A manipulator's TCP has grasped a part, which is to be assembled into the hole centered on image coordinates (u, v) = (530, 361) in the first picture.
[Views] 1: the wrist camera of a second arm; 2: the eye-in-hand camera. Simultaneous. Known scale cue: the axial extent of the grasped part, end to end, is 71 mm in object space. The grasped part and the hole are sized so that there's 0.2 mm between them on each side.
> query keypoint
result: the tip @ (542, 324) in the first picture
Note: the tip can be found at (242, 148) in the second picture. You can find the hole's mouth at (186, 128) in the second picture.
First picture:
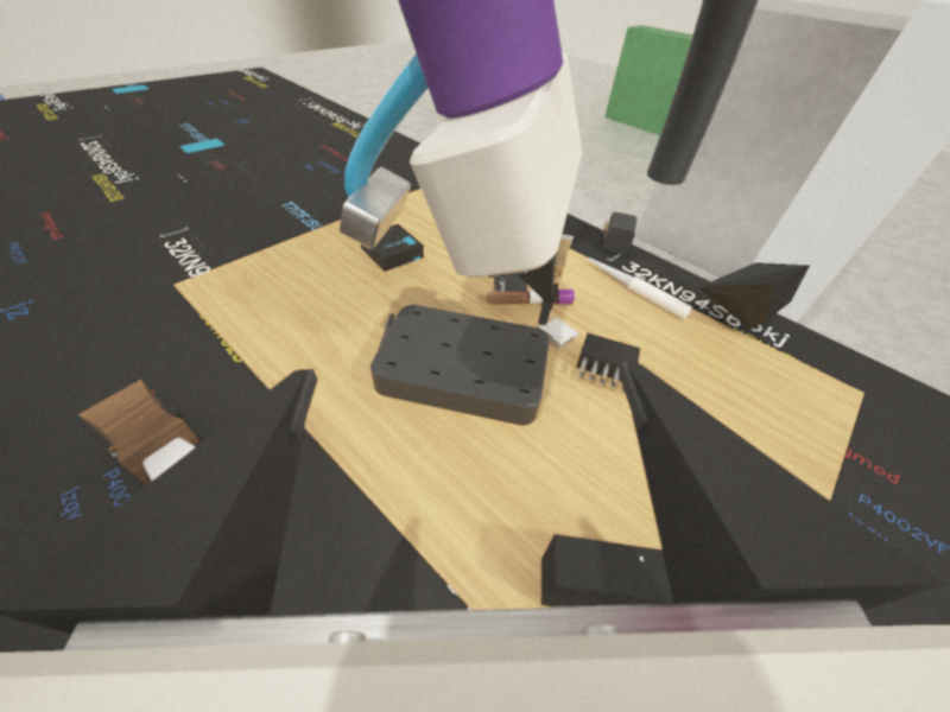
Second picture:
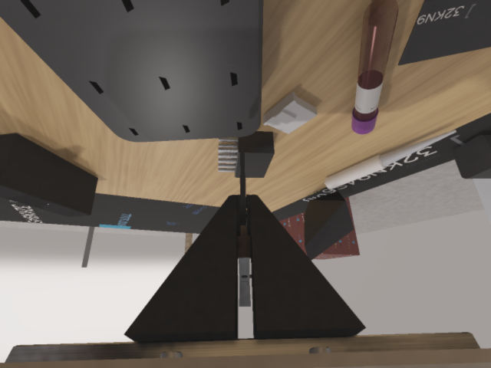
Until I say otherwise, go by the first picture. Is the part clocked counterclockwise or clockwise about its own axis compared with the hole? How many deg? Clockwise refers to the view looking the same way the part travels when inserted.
Unclear from this view: somewhere between 18.0° clockwise and 11.0° counterclockwise. A closer look or another angle would help.

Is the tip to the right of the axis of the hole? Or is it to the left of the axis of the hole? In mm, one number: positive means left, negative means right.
-2.3

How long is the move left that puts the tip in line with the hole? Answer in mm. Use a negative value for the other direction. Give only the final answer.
2.3

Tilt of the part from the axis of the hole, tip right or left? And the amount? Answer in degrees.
1.2° left

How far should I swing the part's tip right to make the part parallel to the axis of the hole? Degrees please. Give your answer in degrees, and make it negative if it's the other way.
1.2

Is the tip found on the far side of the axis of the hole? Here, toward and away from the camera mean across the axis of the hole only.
yes

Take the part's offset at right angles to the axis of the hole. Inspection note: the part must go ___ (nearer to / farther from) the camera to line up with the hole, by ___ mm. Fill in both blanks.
Nearer to, 28.0 mm

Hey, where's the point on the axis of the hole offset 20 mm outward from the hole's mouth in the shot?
(534, 341)

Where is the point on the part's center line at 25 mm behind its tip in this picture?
(549, 297)

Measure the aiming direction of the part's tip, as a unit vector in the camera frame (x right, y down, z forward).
[-0.07, 0.67, 0.74]

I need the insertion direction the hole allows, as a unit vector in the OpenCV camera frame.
[-0.05, 0.69, 0.73]

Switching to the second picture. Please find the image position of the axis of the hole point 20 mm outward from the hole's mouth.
(184, 164)

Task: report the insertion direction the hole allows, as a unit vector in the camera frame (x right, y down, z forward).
[-0.03, -0.93, 0.36]

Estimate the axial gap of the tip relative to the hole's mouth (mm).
11.2

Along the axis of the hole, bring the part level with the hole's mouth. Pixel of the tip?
(241, 129)

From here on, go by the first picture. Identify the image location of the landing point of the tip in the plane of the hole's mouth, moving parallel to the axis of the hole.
(539, 335)
